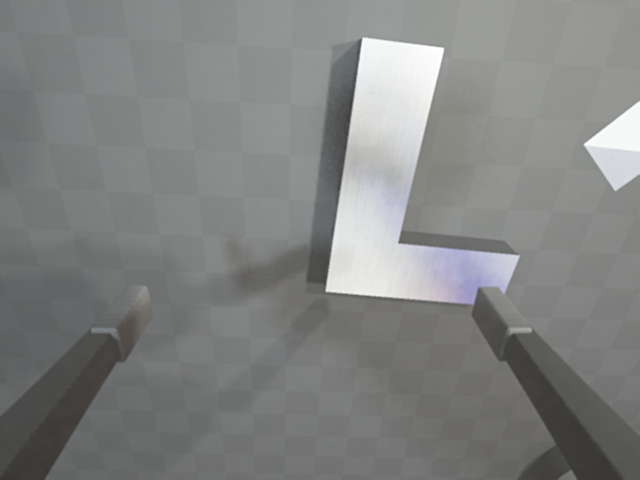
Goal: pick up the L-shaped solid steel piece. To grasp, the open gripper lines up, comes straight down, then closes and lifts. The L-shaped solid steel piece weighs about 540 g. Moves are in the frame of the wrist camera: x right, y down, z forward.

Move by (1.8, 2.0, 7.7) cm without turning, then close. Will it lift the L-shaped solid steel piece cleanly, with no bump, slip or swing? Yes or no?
No

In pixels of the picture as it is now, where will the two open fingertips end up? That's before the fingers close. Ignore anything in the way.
(256, 316) and (446, 316)
